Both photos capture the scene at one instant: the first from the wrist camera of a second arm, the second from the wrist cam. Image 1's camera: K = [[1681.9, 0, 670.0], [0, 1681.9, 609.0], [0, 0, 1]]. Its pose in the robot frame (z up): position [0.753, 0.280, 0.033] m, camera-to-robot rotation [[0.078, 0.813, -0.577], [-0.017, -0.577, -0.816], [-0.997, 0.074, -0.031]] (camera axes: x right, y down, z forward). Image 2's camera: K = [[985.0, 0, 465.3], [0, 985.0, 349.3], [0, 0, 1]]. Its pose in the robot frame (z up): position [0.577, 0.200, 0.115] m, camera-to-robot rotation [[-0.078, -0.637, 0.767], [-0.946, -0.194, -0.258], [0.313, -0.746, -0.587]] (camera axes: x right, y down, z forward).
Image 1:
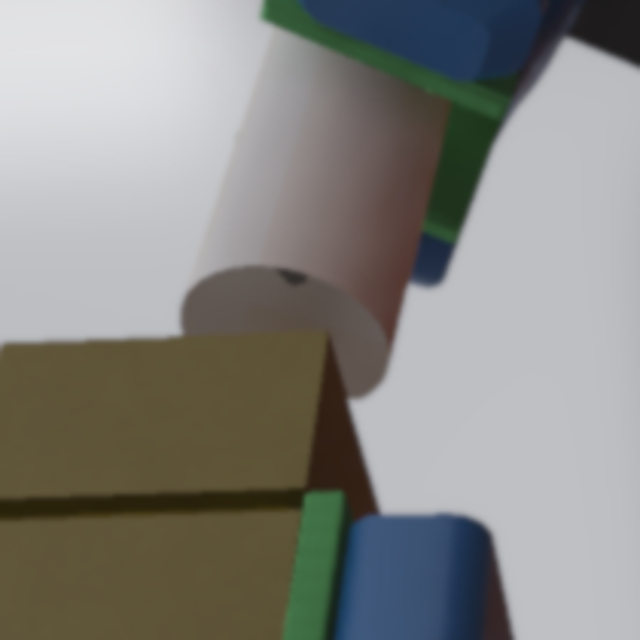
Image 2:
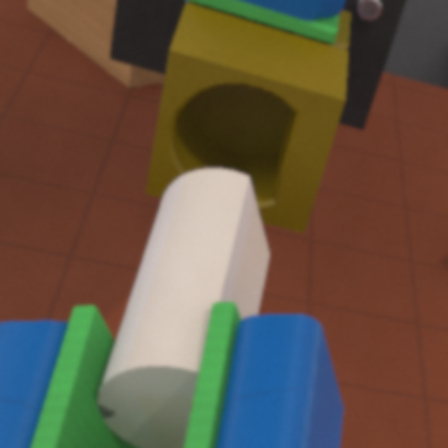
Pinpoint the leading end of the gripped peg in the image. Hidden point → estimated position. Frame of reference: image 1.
(285, 341)
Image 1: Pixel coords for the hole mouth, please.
(207, 444)
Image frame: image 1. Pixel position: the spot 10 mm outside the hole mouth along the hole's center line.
(230, 330)
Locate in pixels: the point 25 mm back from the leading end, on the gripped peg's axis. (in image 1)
(357, 88)
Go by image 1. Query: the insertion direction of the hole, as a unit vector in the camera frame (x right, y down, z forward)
[0.01, 0.82, -0.58]
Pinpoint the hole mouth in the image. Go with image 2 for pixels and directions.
(242, 148)
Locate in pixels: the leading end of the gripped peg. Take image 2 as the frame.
(225, 218)
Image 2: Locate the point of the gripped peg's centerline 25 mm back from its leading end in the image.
(180, 391)
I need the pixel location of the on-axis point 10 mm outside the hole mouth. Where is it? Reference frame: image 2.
(232, 198)
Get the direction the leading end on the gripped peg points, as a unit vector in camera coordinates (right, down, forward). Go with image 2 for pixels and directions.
[0.00, -0.74, 0.67]
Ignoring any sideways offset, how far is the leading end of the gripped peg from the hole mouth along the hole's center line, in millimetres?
9 mm
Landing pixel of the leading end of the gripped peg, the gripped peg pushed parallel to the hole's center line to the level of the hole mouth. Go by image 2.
(233, 175)
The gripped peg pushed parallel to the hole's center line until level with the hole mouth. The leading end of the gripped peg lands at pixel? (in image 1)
(268, 440)
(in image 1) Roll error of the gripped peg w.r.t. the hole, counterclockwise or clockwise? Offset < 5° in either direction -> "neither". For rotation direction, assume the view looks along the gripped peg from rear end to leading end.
Counterclockwise
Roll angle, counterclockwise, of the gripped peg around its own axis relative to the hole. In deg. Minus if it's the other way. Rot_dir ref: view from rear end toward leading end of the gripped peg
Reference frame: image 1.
23
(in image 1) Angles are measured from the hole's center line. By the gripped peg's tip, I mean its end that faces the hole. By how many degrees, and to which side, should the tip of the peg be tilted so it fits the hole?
5° to the right
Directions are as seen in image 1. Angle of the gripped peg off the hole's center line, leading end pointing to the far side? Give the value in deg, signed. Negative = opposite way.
4
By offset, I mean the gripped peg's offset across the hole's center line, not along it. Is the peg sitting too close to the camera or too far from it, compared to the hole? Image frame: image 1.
Too close
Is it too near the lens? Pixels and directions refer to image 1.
Yes
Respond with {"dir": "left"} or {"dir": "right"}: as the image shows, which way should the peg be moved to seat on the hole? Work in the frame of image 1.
{"dir": "left"}
